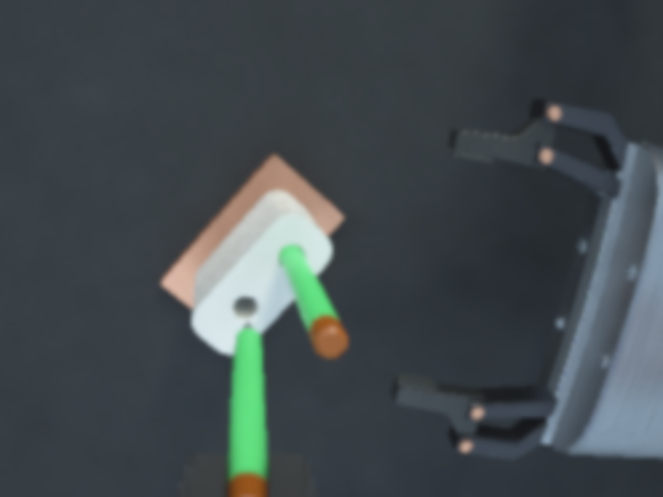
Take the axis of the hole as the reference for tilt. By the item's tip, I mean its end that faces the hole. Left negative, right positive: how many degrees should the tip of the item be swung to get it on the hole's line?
-3°
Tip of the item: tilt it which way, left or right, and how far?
3° to the left
